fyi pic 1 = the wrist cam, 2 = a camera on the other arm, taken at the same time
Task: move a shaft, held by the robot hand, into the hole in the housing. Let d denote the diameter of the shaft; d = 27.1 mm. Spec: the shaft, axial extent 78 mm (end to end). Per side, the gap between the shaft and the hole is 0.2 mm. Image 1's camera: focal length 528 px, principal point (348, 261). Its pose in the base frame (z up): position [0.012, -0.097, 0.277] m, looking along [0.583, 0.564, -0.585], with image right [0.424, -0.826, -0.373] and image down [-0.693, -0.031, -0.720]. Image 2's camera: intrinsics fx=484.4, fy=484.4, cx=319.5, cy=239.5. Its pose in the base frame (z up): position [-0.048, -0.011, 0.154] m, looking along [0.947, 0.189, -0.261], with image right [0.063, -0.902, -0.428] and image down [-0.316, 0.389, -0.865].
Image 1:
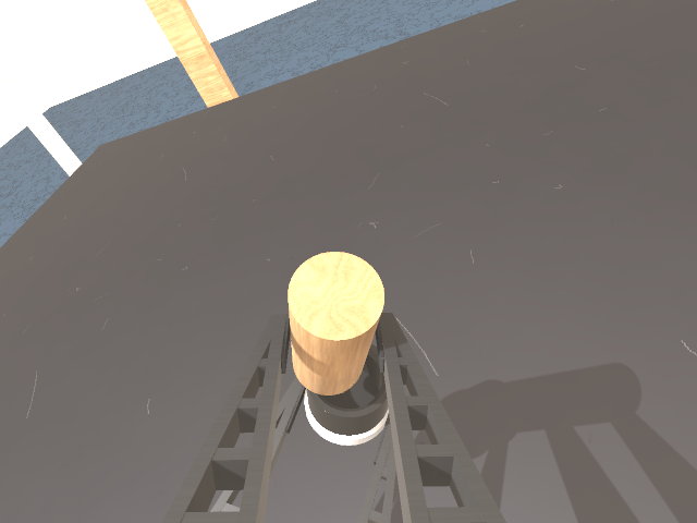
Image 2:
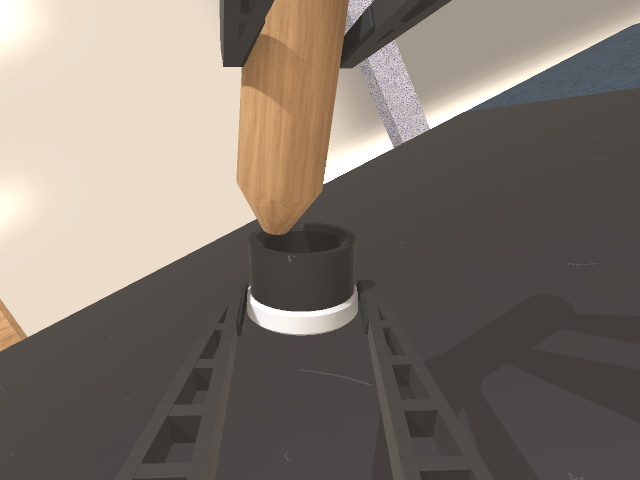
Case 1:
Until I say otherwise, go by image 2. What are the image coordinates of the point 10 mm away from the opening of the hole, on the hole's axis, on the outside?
(301, 208)

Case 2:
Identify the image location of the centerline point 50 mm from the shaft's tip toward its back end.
(290, 71)

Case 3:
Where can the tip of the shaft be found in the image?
(275, 228)

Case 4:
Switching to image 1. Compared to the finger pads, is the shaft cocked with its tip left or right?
left

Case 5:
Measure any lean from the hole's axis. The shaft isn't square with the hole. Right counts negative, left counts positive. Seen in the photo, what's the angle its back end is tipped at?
-3.0°

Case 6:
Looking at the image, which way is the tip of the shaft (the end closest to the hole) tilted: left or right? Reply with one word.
left

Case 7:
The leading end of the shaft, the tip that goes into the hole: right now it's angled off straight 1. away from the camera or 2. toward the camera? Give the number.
1

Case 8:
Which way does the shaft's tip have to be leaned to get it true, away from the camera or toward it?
Toward

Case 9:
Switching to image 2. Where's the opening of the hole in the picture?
(302, 237)

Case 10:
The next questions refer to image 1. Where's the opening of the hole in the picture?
(349, 375)

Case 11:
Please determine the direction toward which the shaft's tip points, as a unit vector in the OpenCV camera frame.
[-0.07, 0.46, 0.88]

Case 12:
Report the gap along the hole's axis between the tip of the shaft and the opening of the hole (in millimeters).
4.3 mm

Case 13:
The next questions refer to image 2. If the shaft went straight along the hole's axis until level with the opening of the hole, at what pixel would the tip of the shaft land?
(276, 240)

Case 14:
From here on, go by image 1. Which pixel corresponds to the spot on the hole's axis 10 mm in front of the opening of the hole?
(350, 363)

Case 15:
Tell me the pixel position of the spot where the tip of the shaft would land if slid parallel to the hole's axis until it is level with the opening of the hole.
(326, 376)

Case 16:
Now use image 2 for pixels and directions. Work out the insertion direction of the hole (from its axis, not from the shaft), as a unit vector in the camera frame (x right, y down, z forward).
[0.00, 0.95, 0.32]

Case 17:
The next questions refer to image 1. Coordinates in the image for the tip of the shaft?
(326, 371)

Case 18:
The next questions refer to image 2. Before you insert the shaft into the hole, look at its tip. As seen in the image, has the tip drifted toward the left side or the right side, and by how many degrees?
The left side, 6.4 degrees
